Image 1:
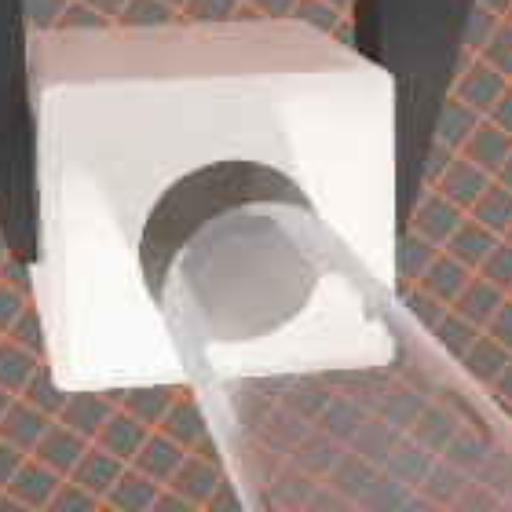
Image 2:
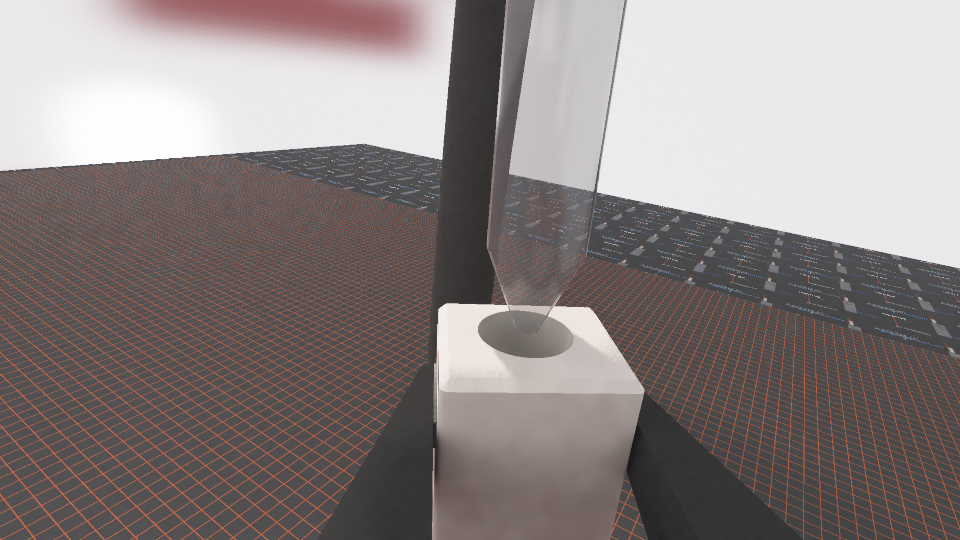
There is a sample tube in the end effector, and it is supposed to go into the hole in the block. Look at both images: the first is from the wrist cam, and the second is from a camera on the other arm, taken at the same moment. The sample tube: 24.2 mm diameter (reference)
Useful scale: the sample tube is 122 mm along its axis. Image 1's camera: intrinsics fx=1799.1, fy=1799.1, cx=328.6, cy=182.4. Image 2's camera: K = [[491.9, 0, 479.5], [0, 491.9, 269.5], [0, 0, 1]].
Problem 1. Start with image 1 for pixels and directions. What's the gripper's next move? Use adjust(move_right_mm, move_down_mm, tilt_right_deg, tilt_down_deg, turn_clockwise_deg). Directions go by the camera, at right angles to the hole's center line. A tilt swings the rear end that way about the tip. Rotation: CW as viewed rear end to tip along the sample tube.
adjust(0.2, -0.1, 0, 0, 0)

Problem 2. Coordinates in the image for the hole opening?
[233, 252]

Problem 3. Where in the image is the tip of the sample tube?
[233, 255]

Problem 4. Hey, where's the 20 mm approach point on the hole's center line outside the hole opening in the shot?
[260, 293]

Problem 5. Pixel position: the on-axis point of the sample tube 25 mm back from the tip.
[268, 308]

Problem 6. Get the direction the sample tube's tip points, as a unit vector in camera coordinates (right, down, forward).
[-0.21, -0.21, 0.95]

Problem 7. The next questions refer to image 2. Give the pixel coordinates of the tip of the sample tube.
[526, 328]

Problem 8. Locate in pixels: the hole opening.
[525, 332]

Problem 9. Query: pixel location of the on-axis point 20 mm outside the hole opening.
[533, 260]

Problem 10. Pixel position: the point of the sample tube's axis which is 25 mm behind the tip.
[537, 236]

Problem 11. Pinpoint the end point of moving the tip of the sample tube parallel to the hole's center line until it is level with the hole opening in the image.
[526, 332]

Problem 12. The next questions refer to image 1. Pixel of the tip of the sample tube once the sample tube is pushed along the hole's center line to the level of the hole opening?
[231, 253]
